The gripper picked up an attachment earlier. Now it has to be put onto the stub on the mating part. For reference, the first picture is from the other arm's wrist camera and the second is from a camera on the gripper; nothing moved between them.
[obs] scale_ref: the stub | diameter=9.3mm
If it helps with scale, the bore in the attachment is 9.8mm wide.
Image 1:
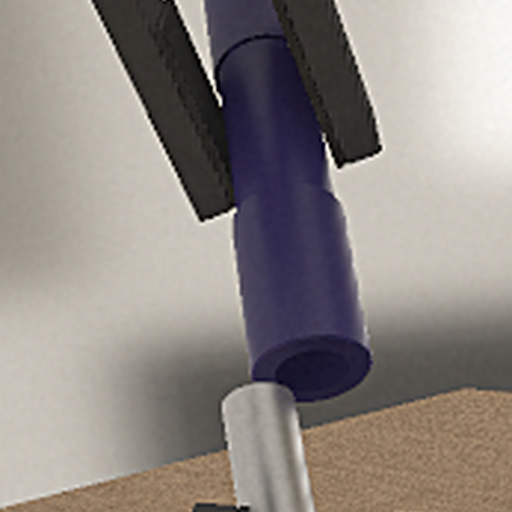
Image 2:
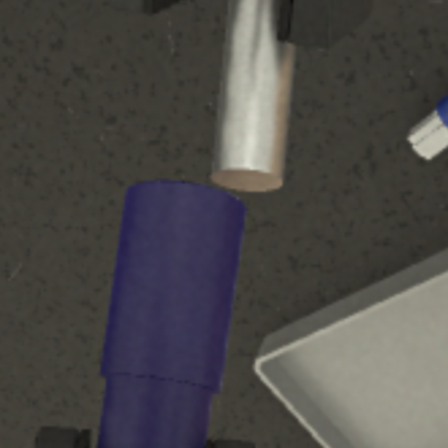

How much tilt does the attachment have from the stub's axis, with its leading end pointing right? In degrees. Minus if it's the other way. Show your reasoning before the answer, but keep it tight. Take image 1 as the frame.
Leading end at (312, 371)
50 mm back along its center line: (267, 86)
If it were straight, that would be at (256, 93)
The difference has a component of 11.6 px right
At about 6.73 px/mm, that's 11.6 / 6.73 = 1.7 mm
Its tail end leans asin(1.7 / 50) = 2° that way, so its leading end points left
Final answer: -2

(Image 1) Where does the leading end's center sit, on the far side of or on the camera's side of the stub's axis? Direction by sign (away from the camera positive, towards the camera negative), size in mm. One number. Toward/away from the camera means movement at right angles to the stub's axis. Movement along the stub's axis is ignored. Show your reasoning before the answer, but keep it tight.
Image 1: leading end at (312, 371), stub at (258, 403)
Image 2: leading end at (186, 199), stub at (246, 180)
Let g be the gap along the axis, d the offset away from image 1's camera, and s the offset to the right in image 1
s ≈ 7.6 mm
In image 1 it looks 2.9 mm out along the axis: 0.85 g - 0.53 d + 0.02 s = 2.9
In image 2 it looks 3.1 mm out along the axis: 0.96 g + 0.29 d + 0.06 s = 3.1
Solving: g = 2.9 mm, d = -0.5 mm
Final answer: -0.5

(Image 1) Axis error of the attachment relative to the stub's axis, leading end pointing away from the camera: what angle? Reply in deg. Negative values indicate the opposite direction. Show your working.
Leading end at (312, 371)
50 mm back along its center line: (267, 86)
If it were straight, that would be at (256, 93)
The difference has a component of 4.8 px towards the camera
At about 5.34 px/mm, that's 4.8 / 5.34 = 0.9 mm
Its tail end leans asin(0.9 / 50) = 1° that way, so its leading end points away from the camera
Final answer: 1
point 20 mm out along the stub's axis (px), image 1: (236, 279)
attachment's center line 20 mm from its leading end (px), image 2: (164, 350)
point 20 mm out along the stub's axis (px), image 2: (231, 333)
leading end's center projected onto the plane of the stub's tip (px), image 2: (188, 177)
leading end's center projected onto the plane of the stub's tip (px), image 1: (316, 390)
